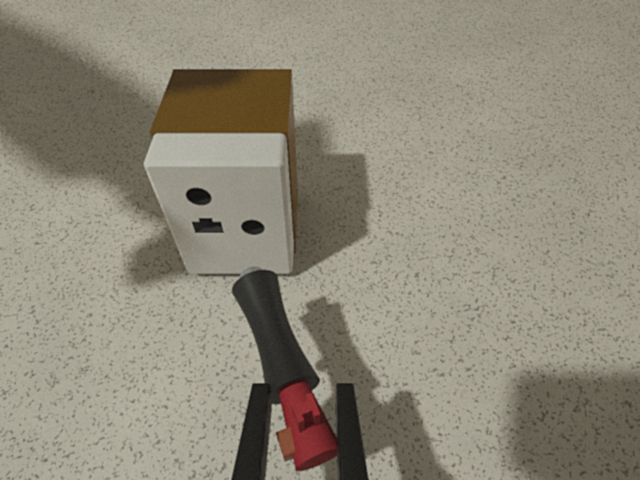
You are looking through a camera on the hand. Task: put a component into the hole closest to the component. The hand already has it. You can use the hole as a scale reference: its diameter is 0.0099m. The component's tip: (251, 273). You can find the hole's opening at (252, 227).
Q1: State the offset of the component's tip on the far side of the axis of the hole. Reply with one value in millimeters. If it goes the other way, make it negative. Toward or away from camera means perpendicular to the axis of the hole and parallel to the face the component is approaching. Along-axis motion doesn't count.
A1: -5.7

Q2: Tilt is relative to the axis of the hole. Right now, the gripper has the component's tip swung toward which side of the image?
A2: Left

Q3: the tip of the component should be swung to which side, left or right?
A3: right

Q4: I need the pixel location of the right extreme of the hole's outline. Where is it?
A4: (264, 228)

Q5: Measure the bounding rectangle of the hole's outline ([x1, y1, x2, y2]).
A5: [241, 219, 264, 234]

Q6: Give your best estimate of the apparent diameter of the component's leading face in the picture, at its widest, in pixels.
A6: 23 px

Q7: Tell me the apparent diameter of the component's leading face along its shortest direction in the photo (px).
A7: 13 px

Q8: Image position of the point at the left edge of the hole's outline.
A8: (241, 226)

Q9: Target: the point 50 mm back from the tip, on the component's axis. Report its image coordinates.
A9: (297, 399)

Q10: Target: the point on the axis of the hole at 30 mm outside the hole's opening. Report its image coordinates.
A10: (245, 287)

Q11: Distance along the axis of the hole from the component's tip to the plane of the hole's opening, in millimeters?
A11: 27.3 mm

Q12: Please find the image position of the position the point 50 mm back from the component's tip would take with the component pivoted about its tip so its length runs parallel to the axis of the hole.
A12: (235, 411)

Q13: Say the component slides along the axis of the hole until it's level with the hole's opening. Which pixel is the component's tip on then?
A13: (257, 219)
